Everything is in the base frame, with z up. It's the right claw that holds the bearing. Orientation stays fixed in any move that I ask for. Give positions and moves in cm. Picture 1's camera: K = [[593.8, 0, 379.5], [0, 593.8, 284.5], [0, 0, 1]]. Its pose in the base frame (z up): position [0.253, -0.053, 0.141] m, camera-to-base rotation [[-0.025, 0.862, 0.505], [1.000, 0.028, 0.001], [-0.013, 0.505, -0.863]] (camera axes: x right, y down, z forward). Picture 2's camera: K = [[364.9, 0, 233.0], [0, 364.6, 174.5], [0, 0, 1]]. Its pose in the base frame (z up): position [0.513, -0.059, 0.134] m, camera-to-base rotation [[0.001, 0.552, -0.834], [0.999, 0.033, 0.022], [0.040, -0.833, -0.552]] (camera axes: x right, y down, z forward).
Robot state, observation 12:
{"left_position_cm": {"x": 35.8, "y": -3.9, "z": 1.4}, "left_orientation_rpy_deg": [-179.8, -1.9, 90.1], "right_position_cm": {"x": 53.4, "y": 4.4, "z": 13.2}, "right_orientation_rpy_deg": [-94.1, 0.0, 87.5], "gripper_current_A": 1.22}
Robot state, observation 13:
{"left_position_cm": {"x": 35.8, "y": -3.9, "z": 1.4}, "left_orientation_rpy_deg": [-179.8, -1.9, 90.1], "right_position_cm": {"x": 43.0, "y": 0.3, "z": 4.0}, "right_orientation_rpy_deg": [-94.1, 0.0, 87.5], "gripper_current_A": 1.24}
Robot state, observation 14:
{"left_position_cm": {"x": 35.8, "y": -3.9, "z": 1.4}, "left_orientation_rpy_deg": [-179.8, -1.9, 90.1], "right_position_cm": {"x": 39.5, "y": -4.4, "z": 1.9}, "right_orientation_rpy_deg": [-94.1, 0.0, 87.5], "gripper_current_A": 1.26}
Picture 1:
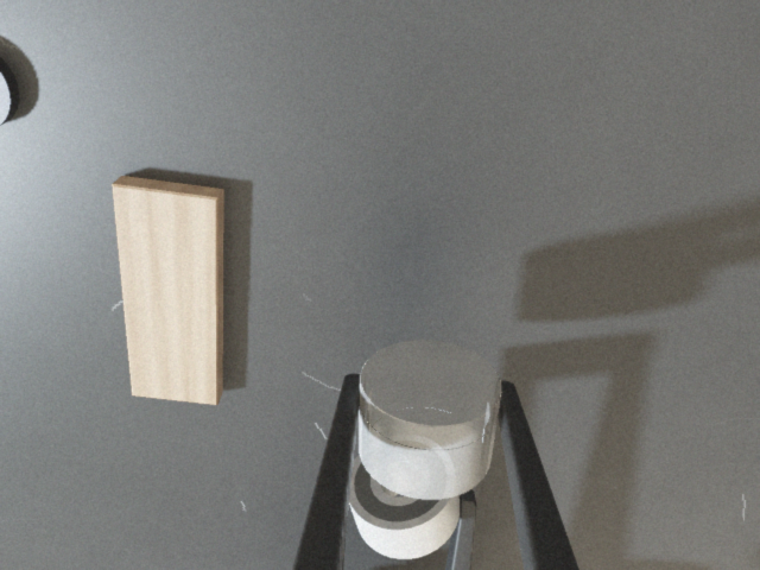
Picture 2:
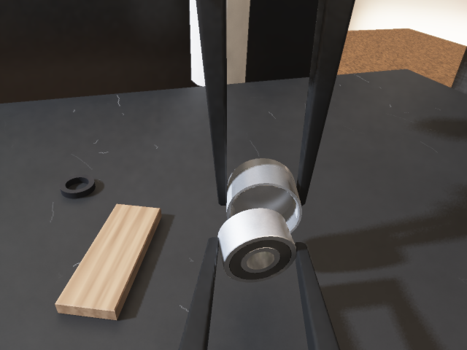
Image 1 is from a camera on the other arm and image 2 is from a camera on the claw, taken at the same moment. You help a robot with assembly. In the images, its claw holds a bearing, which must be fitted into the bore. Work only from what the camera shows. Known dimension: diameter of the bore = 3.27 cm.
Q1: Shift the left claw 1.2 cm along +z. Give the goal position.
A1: {"x": 35.8, "y": -3.9, "z": 2.6}
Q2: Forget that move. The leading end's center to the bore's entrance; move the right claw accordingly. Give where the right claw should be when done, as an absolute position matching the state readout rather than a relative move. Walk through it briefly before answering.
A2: Now at {"x": 39.5, "y": -4.4, "z": 1.9}
Move by {"x": -1.3, "y": 0.6, "z": 0.0}
x: 39.5 - 1.3 = 38.2
y: -4.4 + 0.6 = -3.8
z: 1.9 + 0.0 = 1.9
So: {"x": 38.2, "y": -3.8, "z": 1.9}
